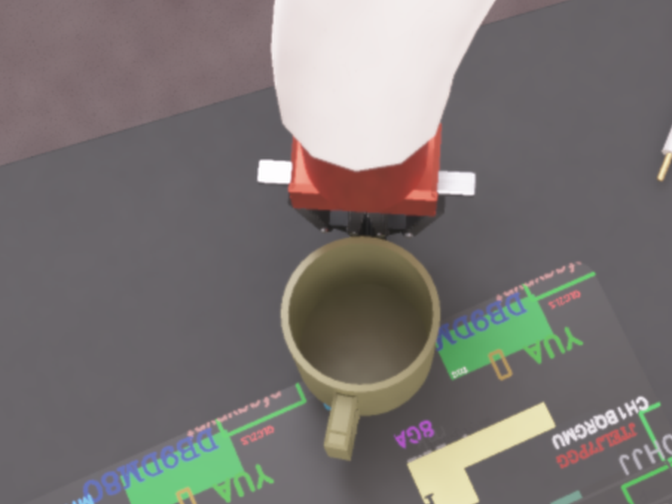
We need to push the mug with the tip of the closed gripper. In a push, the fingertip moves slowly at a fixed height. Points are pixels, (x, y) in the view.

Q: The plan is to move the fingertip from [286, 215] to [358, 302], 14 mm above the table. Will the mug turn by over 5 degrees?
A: Yes.
